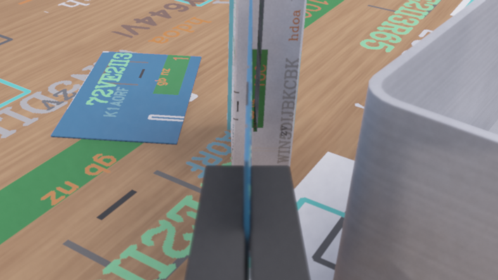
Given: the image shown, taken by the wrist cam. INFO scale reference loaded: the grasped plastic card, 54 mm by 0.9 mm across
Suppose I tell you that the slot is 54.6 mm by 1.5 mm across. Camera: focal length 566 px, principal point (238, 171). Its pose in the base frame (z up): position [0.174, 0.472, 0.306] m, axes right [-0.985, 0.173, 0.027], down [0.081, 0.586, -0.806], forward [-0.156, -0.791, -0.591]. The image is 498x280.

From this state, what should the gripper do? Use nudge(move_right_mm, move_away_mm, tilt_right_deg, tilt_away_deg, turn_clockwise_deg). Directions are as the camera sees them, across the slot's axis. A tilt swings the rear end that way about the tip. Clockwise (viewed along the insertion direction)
nudge(3.0, -0.2, 3, 0, 2)
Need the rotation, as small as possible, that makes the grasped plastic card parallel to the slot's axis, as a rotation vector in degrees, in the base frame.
[0, 0, 3]
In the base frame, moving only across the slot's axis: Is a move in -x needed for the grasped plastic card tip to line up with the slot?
yes
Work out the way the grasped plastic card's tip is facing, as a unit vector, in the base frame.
[-0.20, -0.98, 0.00]
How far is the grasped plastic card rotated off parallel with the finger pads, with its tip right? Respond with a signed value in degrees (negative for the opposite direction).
1
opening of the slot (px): (258, 62)
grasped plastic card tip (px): (250, 75)
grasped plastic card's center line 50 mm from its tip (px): (248, 166)
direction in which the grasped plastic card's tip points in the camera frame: [0.03, -0.59, 0.81]
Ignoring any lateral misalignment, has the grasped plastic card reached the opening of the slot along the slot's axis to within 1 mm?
no
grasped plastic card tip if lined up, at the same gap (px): (259, 74)
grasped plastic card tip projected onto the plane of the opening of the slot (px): (249, 63)
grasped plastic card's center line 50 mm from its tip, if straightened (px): (257, 166)
